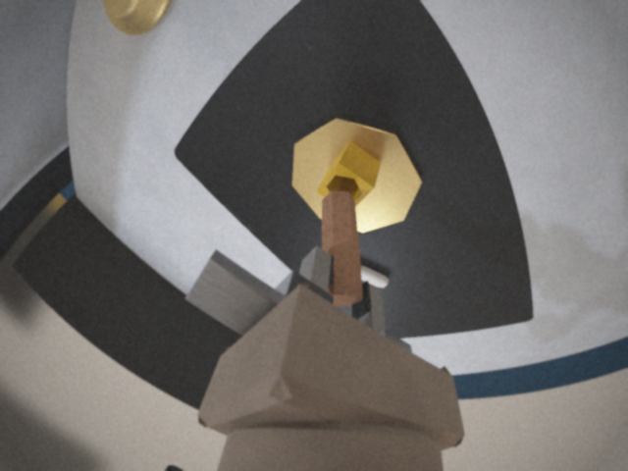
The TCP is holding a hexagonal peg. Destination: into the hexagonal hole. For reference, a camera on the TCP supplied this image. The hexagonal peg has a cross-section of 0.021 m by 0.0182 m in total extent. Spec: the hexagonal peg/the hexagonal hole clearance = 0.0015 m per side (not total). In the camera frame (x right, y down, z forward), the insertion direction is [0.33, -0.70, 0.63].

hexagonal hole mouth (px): x=344, y=190
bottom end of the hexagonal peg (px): x=338, y=201
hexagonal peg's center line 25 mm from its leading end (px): x=340, y=235
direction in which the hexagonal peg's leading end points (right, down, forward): [0.01, -0.85, 0.53]
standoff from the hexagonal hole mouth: 11.6 mm
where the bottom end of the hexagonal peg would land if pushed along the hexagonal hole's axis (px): x=343, y=190
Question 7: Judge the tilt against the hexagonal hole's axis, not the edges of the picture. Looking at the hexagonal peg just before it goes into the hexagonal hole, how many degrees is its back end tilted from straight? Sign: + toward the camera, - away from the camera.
-5.9°
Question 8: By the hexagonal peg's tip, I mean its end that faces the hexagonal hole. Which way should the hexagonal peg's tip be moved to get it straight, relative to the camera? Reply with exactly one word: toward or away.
away
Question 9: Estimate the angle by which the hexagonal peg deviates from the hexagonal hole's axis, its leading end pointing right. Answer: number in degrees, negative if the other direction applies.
-19.9
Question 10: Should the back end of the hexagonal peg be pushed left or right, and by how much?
Left, 19.9°
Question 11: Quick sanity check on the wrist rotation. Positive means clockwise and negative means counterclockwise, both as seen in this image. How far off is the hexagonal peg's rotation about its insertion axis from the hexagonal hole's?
5.8°
